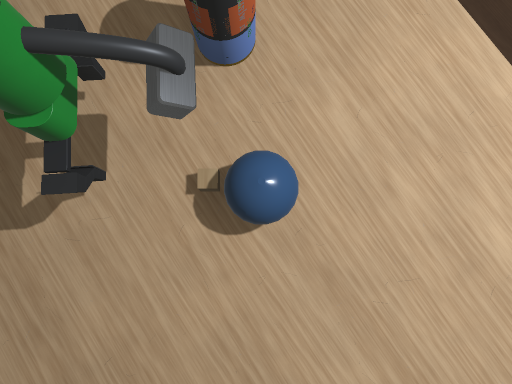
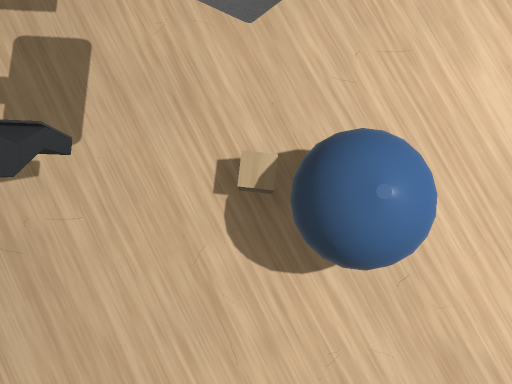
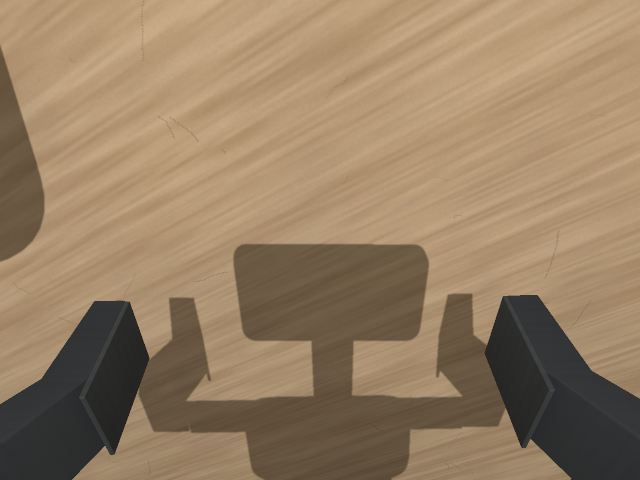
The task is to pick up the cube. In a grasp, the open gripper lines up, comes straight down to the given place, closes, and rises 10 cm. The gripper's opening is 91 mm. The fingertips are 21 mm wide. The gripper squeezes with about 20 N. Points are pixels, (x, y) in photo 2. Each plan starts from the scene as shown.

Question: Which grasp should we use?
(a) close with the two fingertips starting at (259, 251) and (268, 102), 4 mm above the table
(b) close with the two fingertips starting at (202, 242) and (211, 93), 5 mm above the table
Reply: (a)

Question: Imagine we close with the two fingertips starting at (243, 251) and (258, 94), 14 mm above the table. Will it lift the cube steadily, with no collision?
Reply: Yes.

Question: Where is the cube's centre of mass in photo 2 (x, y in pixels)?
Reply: (257, 173)

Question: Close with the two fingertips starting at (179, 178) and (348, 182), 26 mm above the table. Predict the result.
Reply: A finger hits the ball on the way in.

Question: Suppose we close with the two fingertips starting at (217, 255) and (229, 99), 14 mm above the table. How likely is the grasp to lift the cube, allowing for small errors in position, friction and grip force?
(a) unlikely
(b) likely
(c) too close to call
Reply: c
